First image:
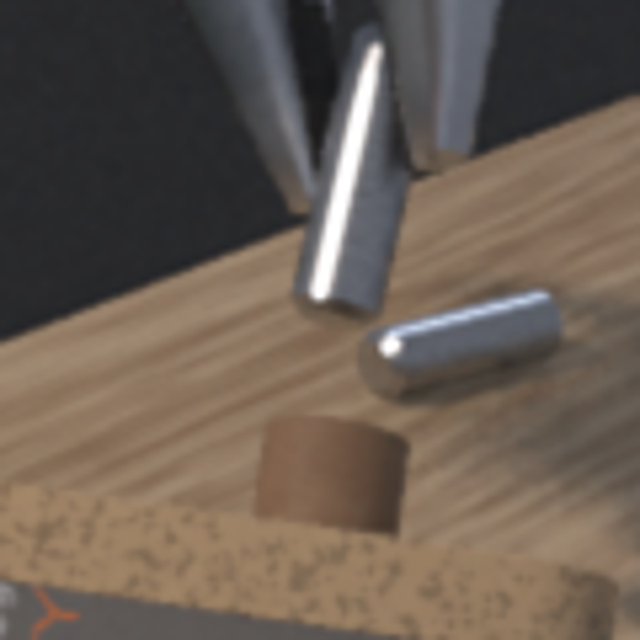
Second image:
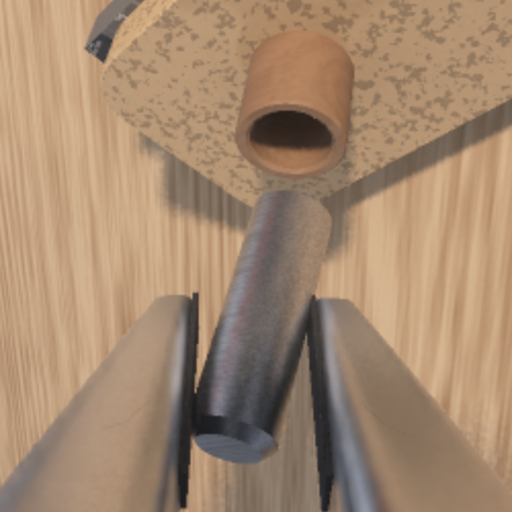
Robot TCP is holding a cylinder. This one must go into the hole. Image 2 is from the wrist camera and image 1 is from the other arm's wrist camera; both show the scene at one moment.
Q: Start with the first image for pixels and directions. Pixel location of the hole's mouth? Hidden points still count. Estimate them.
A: (338, 434)

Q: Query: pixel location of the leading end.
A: (332, 321)

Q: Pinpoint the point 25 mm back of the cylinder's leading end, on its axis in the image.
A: (378, 119)

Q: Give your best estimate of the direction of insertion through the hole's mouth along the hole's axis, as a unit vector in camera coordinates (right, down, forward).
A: [-0.15, 0.96, -0.23]

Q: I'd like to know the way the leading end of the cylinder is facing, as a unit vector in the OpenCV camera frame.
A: [-0.22, 0.96, -0.16]

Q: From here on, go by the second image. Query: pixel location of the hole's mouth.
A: (290, 143)

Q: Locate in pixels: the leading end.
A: (294, 208)

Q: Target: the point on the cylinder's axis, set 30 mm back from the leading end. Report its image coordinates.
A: (240, 406)

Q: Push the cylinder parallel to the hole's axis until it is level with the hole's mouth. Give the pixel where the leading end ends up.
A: (304, 137)

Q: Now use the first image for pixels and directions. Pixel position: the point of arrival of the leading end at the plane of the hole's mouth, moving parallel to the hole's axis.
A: (316, 432)

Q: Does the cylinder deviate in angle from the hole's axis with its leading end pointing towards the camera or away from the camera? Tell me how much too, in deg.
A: away, 4°

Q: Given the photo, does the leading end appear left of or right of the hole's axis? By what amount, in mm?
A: left, 2.5 mm

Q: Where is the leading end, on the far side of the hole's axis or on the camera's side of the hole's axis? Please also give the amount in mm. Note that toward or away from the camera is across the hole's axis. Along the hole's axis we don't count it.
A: far side, 0.5 mm

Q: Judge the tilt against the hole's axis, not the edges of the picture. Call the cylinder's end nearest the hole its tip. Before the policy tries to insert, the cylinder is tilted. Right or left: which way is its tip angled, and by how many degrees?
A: Left, 4 degrees

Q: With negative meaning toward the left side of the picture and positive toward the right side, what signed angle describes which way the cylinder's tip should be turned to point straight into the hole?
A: +4°
